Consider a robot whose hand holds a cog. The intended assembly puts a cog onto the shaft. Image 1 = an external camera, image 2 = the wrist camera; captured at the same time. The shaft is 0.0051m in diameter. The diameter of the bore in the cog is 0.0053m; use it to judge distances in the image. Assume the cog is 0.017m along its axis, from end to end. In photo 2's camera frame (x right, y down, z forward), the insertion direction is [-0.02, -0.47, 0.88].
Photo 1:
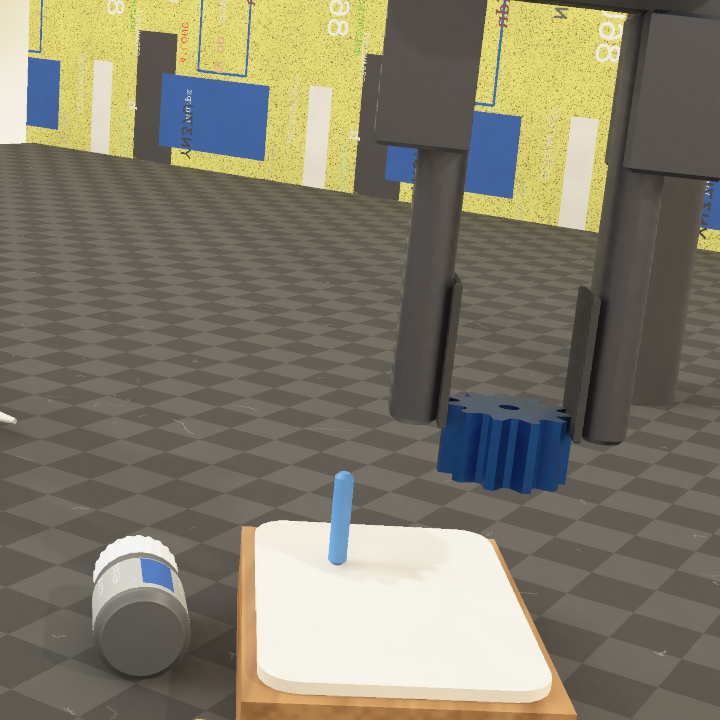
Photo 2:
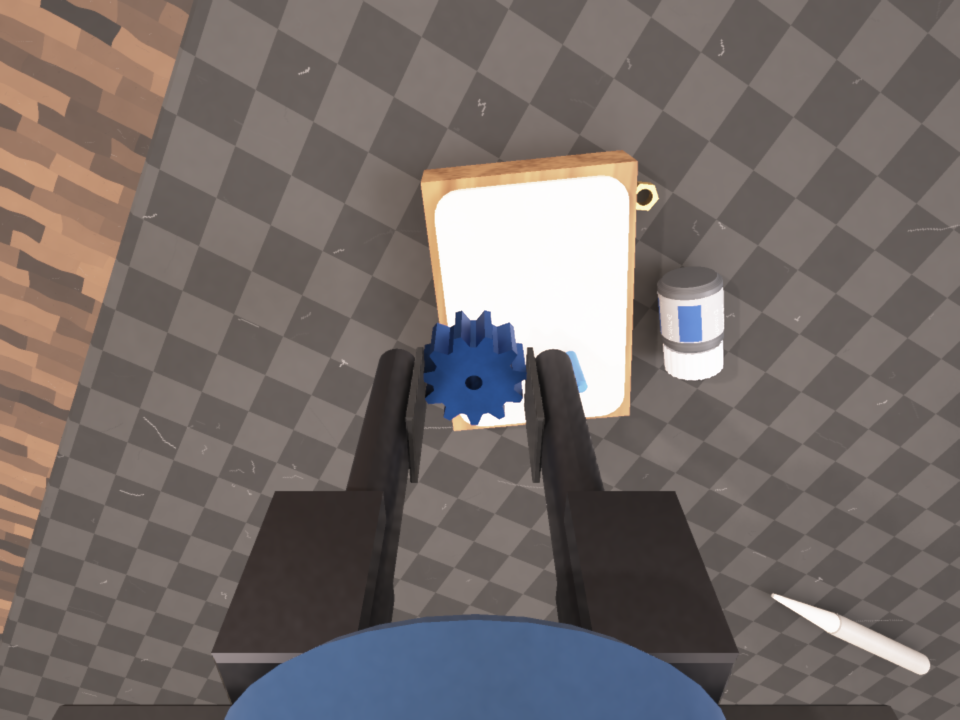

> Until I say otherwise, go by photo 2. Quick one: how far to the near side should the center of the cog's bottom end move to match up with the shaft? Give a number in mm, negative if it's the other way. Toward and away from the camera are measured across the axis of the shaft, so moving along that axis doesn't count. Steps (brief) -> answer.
Photo 2: leading end at (473, 353), shaft at (581, 388)
Photo 1: leading end at (500, 474), shaft at (344, 472)
Let g be the gap along the axis, d the offset away from photo 2's camera, and s the offset to the right in photo 2
s ≈ -33.5 mm
In photo 2 it looks -21.8 mm out along the axis: 0.55 g + 0.83 d + 0.12 s = -21.8
In photo 1 it looks 3.0 mm out along the axis: 0.95 g + 0.31 d - 0.07 s = 3.0
Solving: g = 9.8 mm, d = -27.9 mm
So: -27.9
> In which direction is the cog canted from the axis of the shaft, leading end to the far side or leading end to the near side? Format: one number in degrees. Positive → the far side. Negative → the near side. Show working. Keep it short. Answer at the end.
Leading end at (473, 353)
10 mm back along its center line: (473, 369)
If it were straight, that would be at (474, 368)
The difference has a component of 1.4 px to the far side
At about 2.8 px/mm, that's 1.4 / 2.8 = 0.5 mm
Its rear end leans asin(0.5 / 10) = 3° that way, so its leading end points to the near side
So: -3
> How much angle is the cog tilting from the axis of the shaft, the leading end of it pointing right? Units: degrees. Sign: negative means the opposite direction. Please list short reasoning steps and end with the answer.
Leading end at (473, 353)
10 mm back along its center line: (473, 369)
If it were straight, that would be at (474, 368)
The difference has a component of 1.0 px left
At about 3.18 px/mm, that's 1.0 / 3.18 = 0.3 mm
Its rear end leans asin(0.3 / 10) = 2° that way, so its leading end points right
So: 2
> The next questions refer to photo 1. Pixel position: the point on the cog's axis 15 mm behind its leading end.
(507, 416)
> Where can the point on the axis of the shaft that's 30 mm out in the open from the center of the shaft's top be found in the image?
(354, 364)
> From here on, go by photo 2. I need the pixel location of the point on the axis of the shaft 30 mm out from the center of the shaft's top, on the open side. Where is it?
(598, 438)
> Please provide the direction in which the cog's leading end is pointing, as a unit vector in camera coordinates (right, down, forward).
[0.00, -0.52, 0.85]
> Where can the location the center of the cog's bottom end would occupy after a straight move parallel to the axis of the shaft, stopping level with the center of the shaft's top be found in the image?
(473, 339)
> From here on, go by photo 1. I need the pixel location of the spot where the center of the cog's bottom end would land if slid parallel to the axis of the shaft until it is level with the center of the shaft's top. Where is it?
(495, 511)
